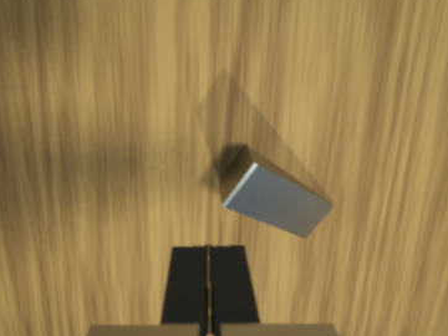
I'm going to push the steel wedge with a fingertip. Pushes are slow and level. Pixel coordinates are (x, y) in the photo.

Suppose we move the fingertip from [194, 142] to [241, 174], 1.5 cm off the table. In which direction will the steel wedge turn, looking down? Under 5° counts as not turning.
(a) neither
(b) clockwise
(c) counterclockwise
a
